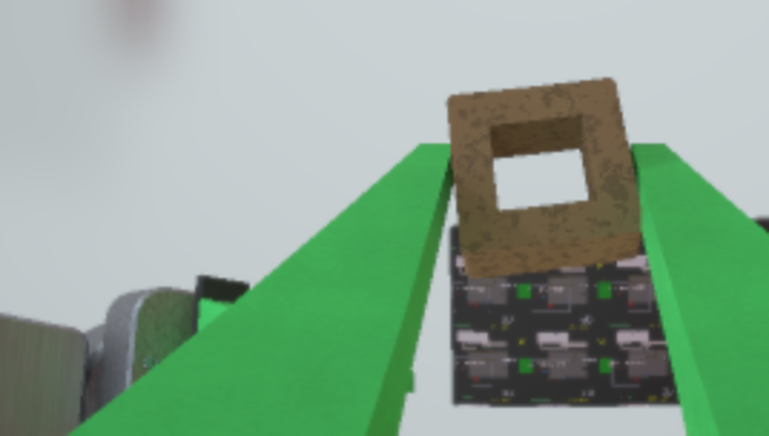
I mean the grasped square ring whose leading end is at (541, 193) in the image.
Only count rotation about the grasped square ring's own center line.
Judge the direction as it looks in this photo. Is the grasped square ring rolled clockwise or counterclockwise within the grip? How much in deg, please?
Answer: 7.5° counterclockwise
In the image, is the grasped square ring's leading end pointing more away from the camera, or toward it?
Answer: Away
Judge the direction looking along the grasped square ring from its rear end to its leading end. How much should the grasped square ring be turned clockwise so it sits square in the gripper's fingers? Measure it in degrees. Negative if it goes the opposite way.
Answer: 7.5
